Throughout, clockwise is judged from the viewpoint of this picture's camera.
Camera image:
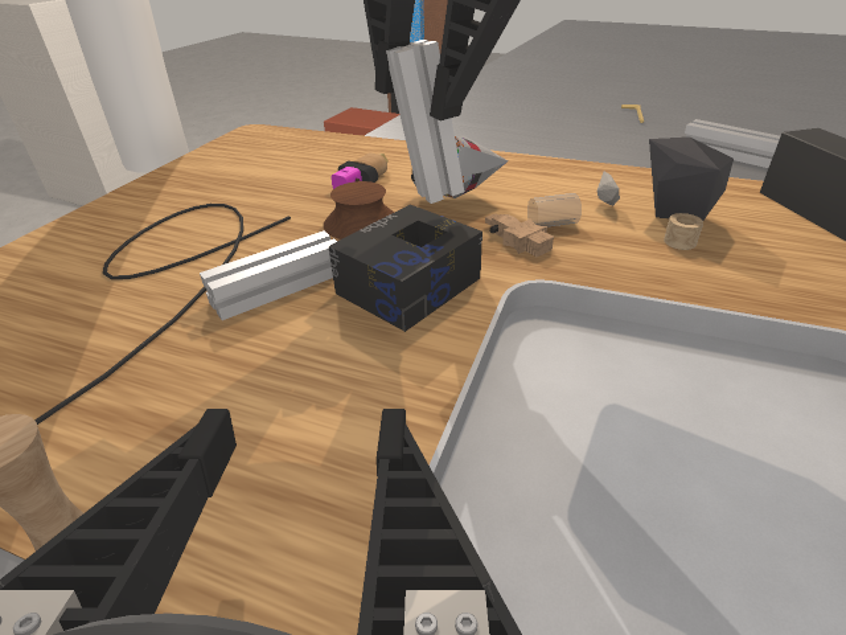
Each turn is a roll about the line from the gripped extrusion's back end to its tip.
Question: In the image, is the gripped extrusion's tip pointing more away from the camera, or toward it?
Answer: Away
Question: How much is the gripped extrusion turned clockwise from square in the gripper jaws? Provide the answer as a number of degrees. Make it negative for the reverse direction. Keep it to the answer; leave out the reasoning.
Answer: 25
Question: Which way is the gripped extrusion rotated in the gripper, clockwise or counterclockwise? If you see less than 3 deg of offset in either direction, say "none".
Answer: Clockwise
